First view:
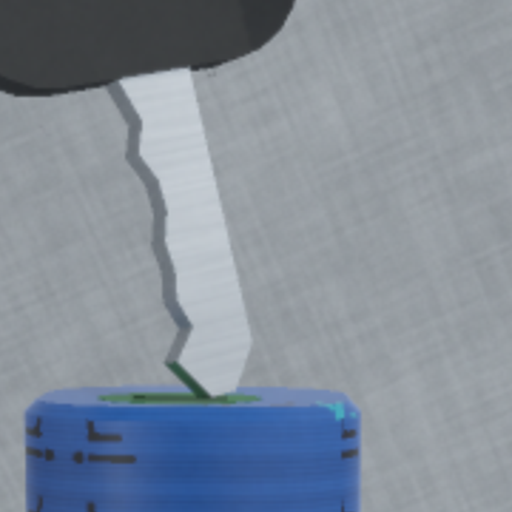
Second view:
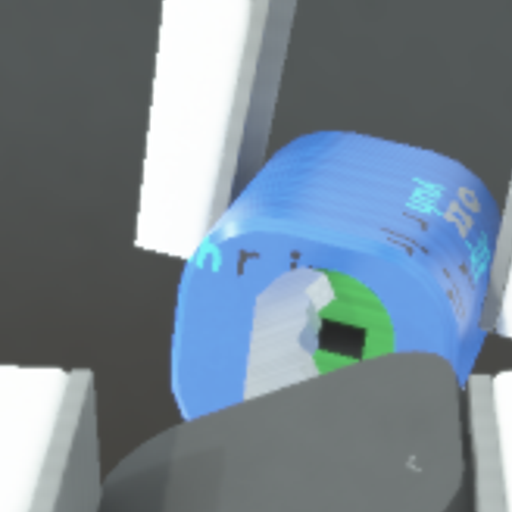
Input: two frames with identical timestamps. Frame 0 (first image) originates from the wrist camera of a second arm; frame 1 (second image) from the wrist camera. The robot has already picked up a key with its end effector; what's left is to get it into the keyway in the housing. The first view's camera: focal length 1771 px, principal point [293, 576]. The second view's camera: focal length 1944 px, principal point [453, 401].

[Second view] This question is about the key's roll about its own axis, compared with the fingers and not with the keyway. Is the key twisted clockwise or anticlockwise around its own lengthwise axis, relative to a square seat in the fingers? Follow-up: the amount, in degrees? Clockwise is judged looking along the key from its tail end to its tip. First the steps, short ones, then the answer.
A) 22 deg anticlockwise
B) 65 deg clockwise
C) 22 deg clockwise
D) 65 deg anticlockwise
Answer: Across its tip, its midline runs from [287, 285] to [308, 278]
Square in the fingers, that would run from [286, 281] to [308, 282]
So it's rolled about 22° anticlockwise
=> A

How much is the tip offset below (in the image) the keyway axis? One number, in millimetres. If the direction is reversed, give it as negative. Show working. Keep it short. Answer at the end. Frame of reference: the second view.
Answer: Tip at [297, 281], keyway at [325, 334]
Gap along the axis ≈ 0.7 mm
Pushed straight in, it lands at [299, 278]
Its miss has a component of 53.8 px toward the top of the picture
Scale that way ≈ 10.8 px/mm
Offset = 53.8 / 10.8 = 5.0 mm
=> -5.0

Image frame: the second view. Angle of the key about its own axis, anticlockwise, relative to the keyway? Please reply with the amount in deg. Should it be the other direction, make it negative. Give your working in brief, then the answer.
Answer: Across its tip, its midline runs from [287, 285] to [308, 278]
Matched to the keyway, that would run from [286, 280] to [308, 283]
So it's rolled about 30° anticlockwise
=> 30

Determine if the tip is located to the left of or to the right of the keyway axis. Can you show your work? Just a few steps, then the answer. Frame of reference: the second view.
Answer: Tip at [297, 281], keyway at [325, 334]
Gap along the axis ≈ 0.7 mm
Pushed straight in, it lands at [299, 278]
Its miss has a component of 23.7 px to the left
Scale that way ≈ 11.45 px/mm
Offset = 23.7 / 11.45 = 2.1 mm
=> left

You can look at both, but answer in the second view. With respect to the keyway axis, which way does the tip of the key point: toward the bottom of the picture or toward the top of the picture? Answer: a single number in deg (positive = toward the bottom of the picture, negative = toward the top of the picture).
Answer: -1

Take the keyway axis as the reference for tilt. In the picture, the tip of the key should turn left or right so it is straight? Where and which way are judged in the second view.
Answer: right
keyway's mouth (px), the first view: [179, 398]
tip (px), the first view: [216, 394]
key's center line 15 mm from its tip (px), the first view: [167, 183]
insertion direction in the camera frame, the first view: [-0.01, 0.99, 0.17]
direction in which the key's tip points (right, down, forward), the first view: [0.22, 0.96, 0.18]
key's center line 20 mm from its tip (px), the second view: [288, 392]
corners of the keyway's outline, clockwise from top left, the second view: [288, 308], [367, 328], [362, 360], [283, 340]
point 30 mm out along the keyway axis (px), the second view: [219, 505]
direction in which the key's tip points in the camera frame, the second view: [-0.04, -0.47, 0.88]
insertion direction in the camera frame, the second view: [0.20, -0.44, 0.88]
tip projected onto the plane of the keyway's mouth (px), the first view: [216, 403]
